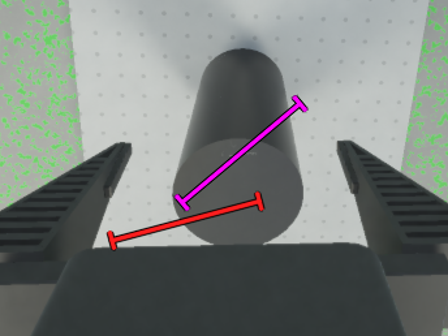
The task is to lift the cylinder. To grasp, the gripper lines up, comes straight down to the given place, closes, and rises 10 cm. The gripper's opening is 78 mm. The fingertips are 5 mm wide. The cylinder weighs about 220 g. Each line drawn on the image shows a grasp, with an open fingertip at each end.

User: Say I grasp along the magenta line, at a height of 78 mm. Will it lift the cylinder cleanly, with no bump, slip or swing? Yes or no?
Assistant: Yes
